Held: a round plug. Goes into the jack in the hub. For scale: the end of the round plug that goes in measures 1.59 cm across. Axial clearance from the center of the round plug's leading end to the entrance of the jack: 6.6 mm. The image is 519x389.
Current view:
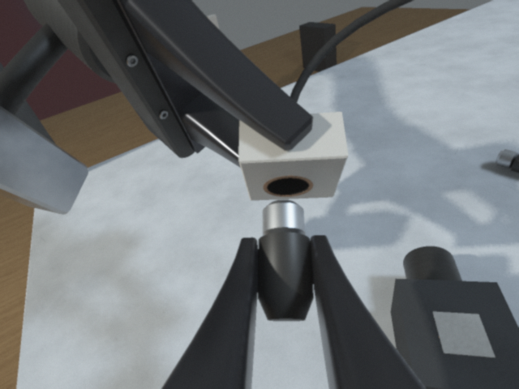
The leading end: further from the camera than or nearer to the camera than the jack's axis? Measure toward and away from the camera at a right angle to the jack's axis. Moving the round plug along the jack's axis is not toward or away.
Further
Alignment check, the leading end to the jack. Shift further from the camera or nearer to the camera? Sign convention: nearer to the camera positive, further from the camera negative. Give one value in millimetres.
+2.7
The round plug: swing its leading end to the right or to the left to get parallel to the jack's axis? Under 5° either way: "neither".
neither
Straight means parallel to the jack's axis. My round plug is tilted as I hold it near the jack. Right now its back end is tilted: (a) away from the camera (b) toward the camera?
b
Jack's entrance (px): (288, 187)
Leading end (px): (282, 205)
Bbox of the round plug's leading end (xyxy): [268, 199, 297, 211]
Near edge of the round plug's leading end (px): (282, 199)
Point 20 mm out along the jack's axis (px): (290, 237)
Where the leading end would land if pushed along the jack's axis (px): (282, 190)
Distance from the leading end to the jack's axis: 3.5 mm
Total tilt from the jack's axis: 2°
